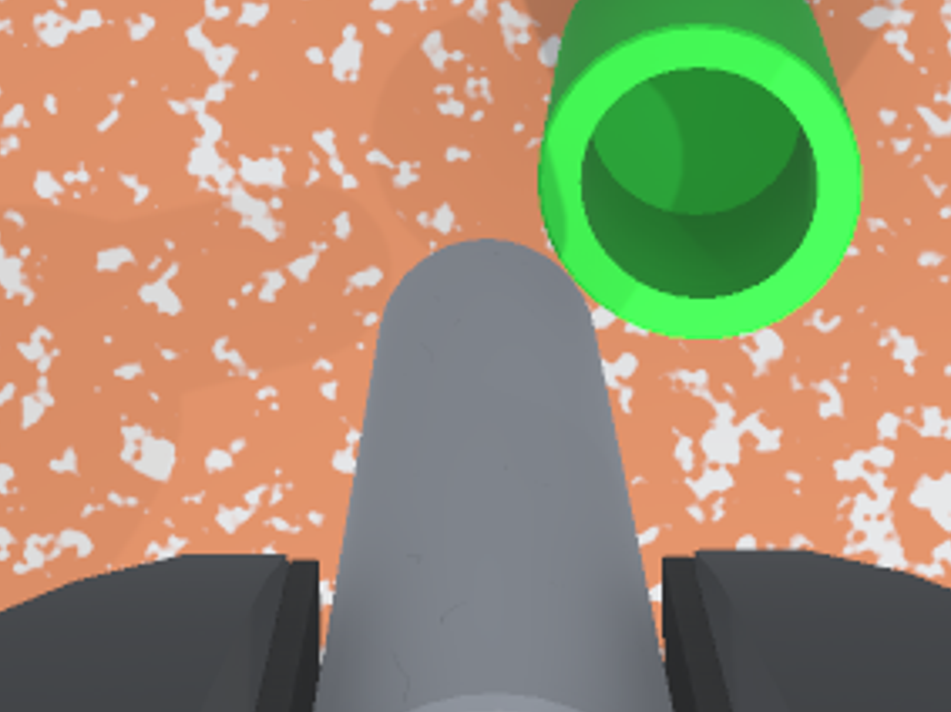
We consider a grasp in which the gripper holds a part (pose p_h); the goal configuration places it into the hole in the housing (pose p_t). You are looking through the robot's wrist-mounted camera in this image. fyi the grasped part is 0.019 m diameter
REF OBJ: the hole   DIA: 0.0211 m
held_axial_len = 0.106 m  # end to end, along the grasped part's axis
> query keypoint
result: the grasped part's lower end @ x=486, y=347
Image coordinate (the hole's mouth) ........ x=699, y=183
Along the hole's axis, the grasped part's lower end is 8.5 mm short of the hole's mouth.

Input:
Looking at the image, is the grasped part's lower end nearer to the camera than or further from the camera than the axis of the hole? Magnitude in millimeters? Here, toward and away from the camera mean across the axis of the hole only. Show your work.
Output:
Tip at x=486, y=347, hole at x=699, y=183
Gap along the axis ≈ 8.5 mm
Pushed straight in, it lands at x=493, y=317
Its miss has a component of 153.0 px further from the camera
Scale that way ≈ 10.88 px/mm
Offset = 153.0 / 10.88 = 14.1 mm
Answer: 14.1 mm further
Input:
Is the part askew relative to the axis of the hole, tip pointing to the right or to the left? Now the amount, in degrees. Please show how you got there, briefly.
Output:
Tip at x=486, y=347
50 mm back along its center line: x=489, y=524
If it were straight, that would be at x=437, y=588
The difference has a component of 47.2 px to the right
At about 14.95 px/mm, that's 47.2 / 14.95 = 3.2 mm
Its rear end leans asin(3.2 / 50) = 4° that way, so its tip points to the left
Answer: 4° left
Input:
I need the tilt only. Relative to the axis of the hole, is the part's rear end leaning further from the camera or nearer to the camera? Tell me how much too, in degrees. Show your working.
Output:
Tip at x=486, y=347
50 mm back along its center line: x=489, y=524
If it were straight, that would be at x=437, y=588
The difference has a component of 67.6 px nearer to the camera
At about 14.34 px/mm, that's 67.6 / 14.34 = 4.7 mm
Its rear end leans asin(4.7 / 50) = 5° that way, so its tip points further from the camera
Answer: 5° nearer
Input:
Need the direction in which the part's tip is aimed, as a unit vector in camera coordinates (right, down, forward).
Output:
[0.02, -0.02, 1.00]
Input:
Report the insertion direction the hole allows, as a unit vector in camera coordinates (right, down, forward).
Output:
[0.09, -0.10, 0.99]
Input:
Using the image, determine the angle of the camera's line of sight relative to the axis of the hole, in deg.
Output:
15
